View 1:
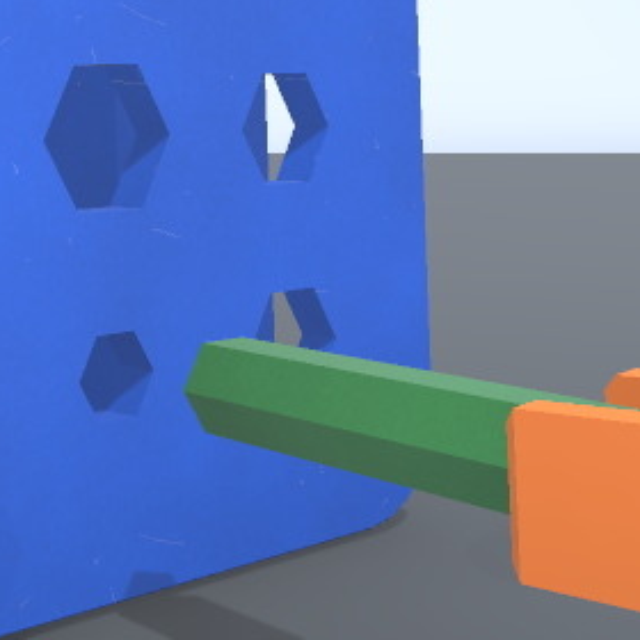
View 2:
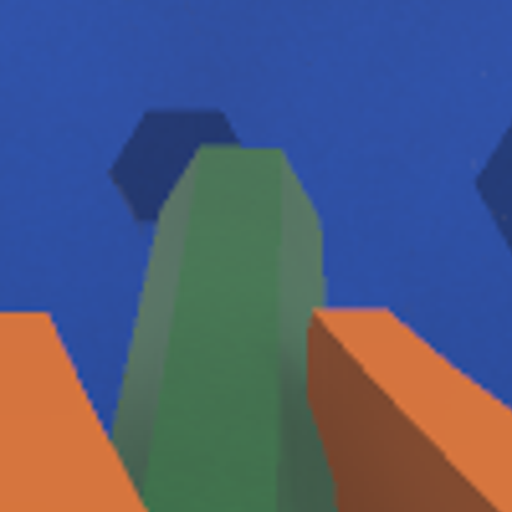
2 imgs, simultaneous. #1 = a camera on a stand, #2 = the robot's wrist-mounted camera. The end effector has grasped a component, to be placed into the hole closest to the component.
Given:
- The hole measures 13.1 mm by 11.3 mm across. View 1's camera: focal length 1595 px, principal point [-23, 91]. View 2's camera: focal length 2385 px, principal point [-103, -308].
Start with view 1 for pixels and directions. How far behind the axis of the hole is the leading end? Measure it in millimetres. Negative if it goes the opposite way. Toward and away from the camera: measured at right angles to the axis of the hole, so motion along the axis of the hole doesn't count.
3
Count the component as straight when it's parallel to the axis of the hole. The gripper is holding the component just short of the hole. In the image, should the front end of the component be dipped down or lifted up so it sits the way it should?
down
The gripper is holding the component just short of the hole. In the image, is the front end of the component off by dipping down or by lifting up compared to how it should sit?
up
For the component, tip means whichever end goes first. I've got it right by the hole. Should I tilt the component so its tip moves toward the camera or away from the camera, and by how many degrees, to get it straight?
Tip toward the camera, 7°
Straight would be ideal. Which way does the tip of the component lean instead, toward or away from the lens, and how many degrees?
Away from the lens, 7°
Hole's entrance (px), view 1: [117, 376]
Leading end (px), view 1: [224, 384]
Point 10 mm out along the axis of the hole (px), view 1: [170, 385]
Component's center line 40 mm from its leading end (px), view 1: [472, 440]
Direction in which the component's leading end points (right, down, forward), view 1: [-0.50, 0.02, 0.87]
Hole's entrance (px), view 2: [183, 175]
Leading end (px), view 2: [239, 215]
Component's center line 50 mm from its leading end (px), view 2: [223, 420]
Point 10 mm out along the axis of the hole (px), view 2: [193, 202]
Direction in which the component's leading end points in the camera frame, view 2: [0.16, -0.03, 0.99]
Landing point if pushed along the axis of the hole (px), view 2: [219, 170]
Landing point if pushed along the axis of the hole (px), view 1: [134, 369]
